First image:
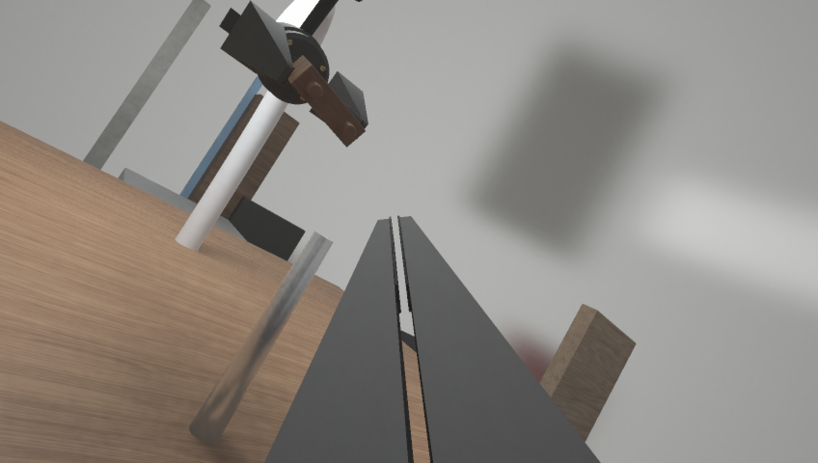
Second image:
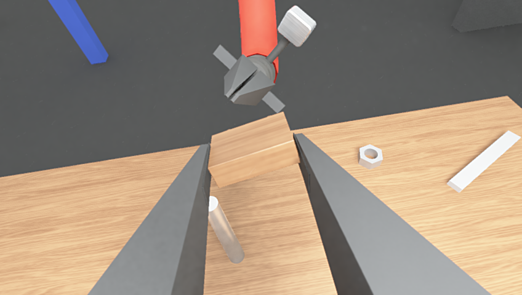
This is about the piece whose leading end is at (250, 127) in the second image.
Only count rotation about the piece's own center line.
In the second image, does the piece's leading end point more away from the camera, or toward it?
away
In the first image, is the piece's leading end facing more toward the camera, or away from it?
toward
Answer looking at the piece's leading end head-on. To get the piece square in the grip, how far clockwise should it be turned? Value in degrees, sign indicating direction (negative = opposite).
-14
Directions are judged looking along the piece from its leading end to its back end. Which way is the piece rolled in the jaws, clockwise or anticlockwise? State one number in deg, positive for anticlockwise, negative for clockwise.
-14
